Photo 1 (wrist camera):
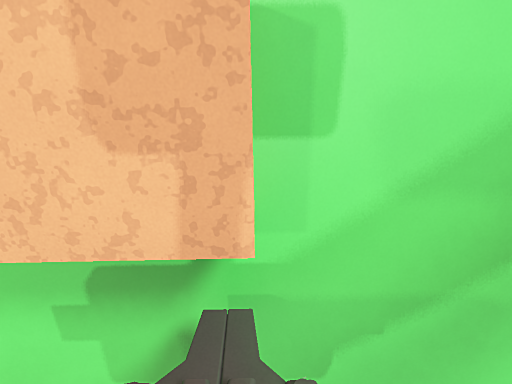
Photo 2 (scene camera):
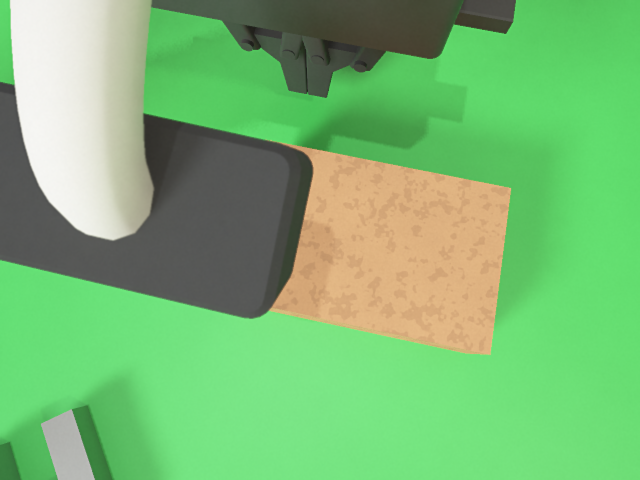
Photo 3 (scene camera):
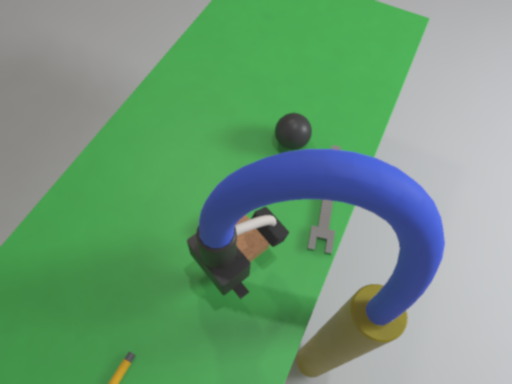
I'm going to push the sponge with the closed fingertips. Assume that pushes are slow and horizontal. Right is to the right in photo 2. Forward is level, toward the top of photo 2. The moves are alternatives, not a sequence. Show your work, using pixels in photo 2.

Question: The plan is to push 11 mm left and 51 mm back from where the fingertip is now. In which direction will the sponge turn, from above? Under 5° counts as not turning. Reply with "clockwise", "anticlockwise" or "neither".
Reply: Center of mass: (367, 248)
Path: (311, 77) to (282, 194)
Looking along the push, its line passes 36 mm right of the center of mass.
Pushing on the right turns it counterclockwise.
Answer: anticlockwise

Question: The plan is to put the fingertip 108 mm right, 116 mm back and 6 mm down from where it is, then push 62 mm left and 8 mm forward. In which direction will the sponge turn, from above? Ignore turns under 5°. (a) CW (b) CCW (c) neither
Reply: Center of mass: (367, 248)
Path: (602, 367) to (432, 346)
Looking along the push, its line passes 32 mm left of the center of mass.
Pushing on the left turns it clockwise.
Answer: a
